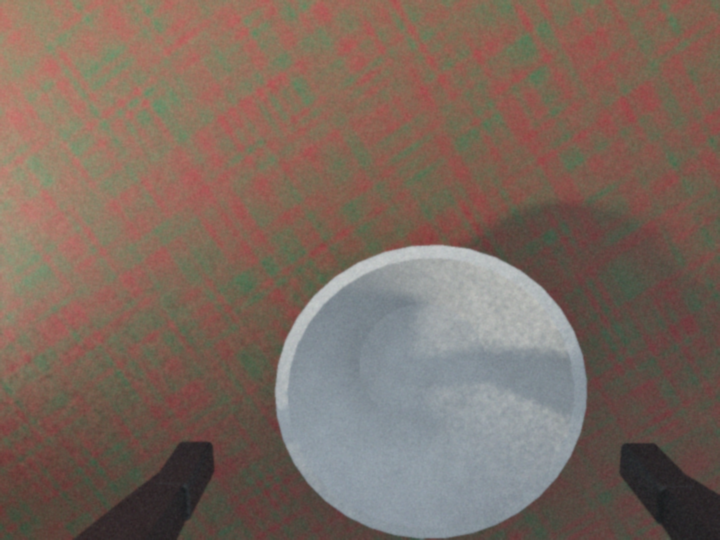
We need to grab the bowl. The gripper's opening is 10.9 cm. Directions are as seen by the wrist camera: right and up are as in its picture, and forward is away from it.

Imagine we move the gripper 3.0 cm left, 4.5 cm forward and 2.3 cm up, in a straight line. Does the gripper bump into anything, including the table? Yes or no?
Yes

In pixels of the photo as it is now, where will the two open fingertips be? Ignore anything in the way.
(160, 350) and (474, 350)

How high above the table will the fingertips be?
-0.2 cm

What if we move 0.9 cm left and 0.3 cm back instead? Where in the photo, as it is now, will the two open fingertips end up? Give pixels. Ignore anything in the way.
(177, 461) and (589, 463)

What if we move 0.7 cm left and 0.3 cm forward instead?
(192, 454) and (591, 456)
